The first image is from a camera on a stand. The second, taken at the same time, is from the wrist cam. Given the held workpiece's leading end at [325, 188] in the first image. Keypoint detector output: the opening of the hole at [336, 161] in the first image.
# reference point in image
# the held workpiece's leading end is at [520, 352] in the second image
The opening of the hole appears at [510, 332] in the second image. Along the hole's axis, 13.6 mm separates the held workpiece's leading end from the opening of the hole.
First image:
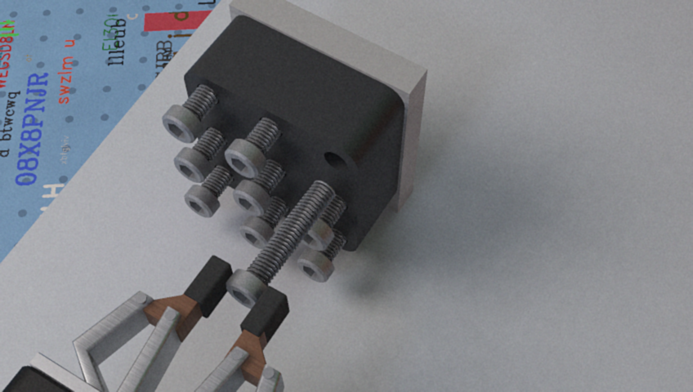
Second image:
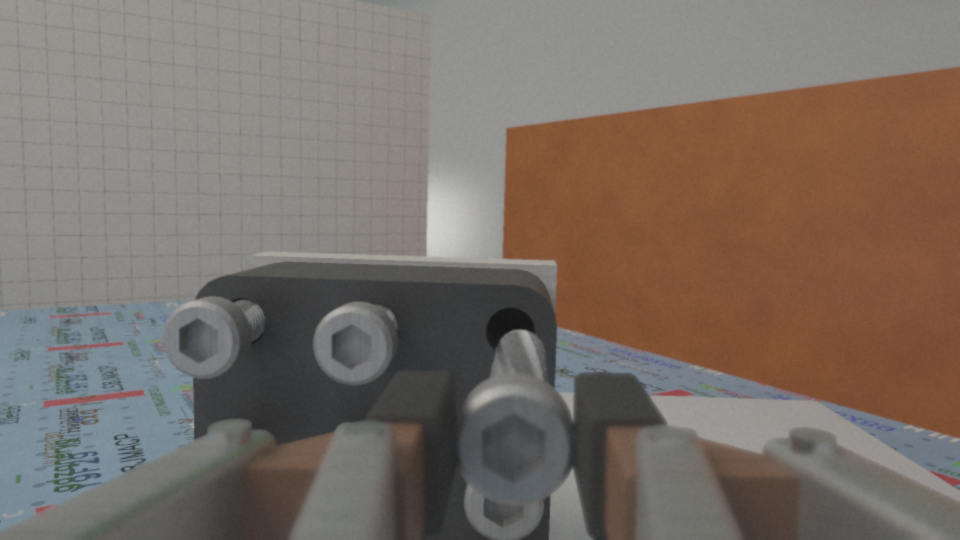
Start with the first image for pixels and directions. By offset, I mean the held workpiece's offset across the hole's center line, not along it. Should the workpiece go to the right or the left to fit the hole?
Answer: It should go to the left.
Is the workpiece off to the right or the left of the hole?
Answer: It's off to the right.
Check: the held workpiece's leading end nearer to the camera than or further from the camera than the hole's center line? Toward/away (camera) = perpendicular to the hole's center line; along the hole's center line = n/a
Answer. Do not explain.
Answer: Further
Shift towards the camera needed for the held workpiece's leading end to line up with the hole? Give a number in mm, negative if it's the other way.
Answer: 1.3
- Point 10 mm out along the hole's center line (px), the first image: [324, 177]
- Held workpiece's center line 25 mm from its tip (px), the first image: [294, 229]
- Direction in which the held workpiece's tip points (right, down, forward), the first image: [0.54, -0.72, 0.43]
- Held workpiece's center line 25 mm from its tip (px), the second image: [518, 379]
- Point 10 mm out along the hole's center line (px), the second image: [509, 339]
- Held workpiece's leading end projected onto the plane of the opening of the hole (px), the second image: [520, 341]
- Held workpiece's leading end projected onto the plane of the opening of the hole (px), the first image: [341, 167]
